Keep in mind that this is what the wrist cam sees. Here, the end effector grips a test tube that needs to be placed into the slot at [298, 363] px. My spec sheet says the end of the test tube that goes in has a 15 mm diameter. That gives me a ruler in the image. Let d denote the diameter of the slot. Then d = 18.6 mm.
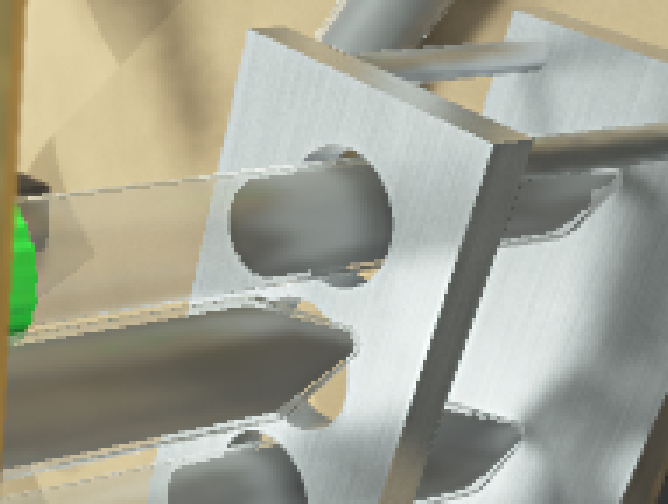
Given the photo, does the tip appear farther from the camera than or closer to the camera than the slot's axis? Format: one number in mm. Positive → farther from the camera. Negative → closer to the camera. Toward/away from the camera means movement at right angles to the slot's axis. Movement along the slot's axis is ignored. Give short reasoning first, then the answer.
Tip at (349, 341), slot at (298, 363)
Gap along the axis ≈ 8.1 mm
Pushed straight in, it lands at (400, 331)
Its miss has a component of 107.2 px closer to the camera
Scale that way ≈ 5.49 px/mm
Offset = 107.2 / 5.49 = 19.5 mm
Final answer: -19.5
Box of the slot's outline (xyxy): [252, 296, 348, 431]
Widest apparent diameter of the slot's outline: 137 px
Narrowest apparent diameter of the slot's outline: 91 px
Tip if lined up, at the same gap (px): (250, 373)
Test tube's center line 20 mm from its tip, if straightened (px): (213, 367)
